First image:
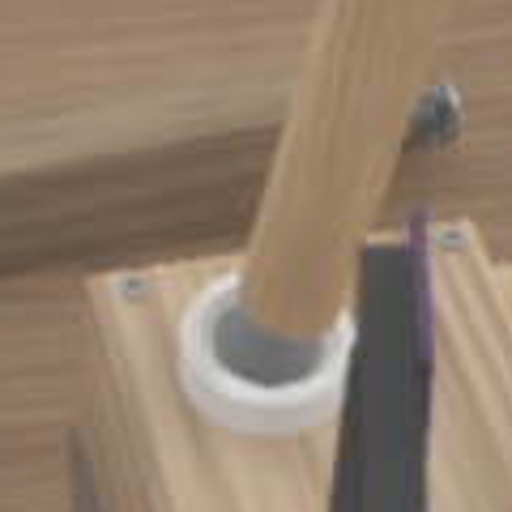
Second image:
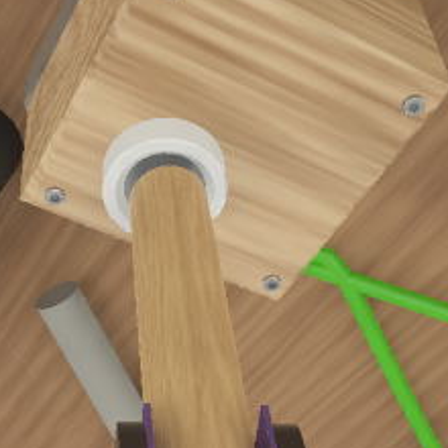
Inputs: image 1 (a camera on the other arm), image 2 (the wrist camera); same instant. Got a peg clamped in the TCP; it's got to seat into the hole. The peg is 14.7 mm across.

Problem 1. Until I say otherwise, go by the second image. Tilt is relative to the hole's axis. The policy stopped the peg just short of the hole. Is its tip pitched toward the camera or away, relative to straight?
Its tip is pitched away from the camera.
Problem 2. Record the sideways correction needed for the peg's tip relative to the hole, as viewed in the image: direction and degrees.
Right, 2°
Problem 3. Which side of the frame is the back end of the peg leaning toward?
Right
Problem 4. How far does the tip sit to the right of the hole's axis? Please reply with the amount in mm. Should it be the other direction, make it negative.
1
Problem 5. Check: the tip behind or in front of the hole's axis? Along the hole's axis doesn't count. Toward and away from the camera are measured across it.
In front
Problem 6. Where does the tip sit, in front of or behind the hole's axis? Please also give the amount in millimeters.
2 mm in front
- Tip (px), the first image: (288, 299)
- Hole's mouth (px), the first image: (269, 334)
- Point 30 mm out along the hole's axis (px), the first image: (292, 186)
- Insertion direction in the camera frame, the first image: [-0.15, 0.66, 0.74]
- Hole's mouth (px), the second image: (164, 193)
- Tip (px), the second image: (168, 201)
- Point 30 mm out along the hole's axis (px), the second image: (170, 297)
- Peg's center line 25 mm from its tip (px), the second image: (177, 272)
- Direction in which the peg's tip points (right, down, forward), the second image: [-0.03, -0.64, 0.76]
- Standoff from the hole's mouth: 6 mm
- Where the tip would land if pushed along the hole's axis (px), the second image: (167, 182)
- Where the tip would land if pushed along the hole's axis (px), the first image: (284, 327)
